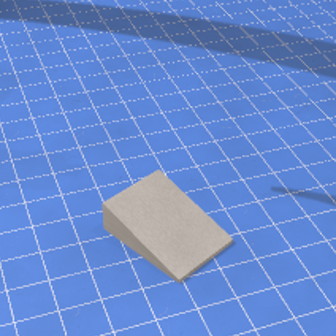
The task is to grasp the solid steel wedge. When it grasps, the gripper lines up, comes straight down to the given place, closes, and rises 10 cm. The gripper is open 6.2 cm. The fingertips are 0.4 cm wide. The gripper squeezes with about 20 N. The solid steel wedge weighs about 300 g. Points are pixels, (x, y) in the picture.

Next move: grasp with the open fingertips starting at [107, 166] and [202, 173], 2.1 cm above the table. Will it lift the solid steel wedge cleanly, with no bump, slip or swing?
No.
